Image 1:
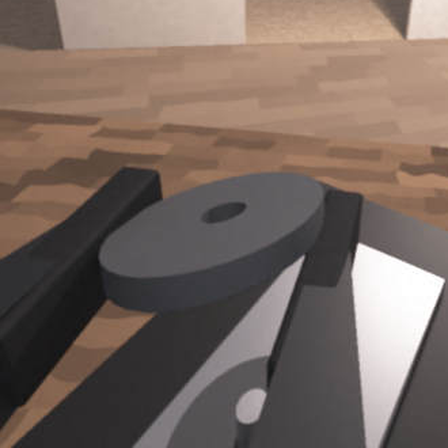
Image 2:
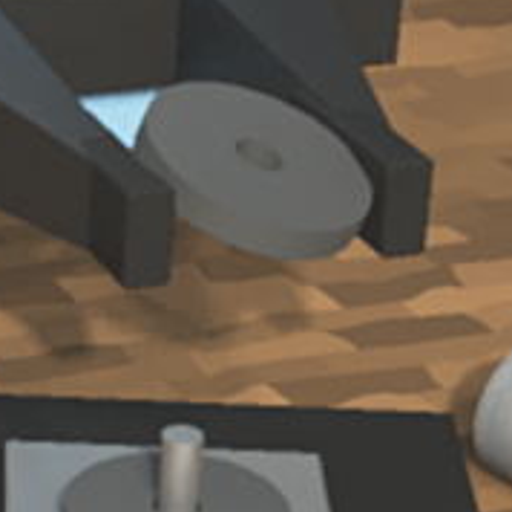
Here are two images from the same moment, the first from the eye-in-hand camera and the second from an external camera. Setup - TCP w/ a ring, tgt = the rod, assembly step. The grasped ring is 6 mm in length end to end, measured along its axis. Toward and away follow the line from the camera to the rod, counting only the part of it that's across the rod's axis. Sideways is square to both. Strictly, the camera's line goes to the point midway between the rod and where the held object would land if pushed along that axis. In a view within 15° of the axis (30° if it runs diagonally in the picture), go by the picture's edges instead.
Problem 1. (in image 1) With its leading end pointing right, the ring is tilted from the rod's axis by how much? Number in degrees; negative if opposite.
5

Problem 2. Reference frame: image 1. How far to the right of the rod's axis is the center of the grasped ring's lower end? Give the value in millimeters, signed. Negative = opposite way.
-3.5

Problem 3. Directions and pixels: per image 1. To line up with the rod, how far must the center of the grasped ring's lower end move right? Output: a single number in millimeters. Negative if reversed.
3.5

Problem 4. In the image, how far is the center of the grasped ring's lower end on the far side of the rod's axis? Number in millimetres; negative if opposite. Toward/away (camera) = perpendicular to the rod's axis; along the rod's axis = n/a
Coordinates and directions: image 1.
4.9

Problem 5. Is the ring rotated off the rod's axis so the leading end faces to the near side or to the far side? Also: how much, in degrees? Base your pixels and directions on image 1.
19 deg to the near side

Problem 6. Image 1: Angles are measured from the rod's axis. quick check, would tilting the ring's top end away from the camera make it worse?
yes

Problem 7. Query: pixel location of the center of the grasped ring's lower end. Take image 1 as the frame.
(227, 240)

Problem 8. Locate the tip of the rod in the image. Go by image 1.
(252, 405)

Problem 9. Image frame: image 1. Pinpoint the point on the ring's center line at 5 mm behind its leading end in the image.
(224, 214)

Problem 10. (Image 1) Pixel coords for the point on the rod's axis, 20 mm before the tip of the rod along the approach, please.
(250, 342)

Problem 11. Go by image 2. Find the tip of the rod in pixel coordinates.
(182, 435)

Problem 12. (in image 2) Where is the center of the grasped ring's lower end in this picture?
(244, 185)

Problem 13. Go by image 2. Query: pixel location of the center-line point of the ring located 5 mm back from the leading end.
(257, 158)

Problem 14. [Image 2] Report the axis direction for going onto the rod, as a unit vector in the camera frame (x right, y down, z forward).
[-0.03, 0.89, 0.46]

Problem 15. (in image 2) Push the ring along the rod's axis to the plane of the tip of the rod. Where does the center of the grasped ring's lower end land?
(222, 439)

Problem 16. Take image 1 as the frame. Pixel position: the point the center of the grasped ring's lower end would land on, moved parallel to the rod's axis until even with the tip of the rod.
(233, 387)
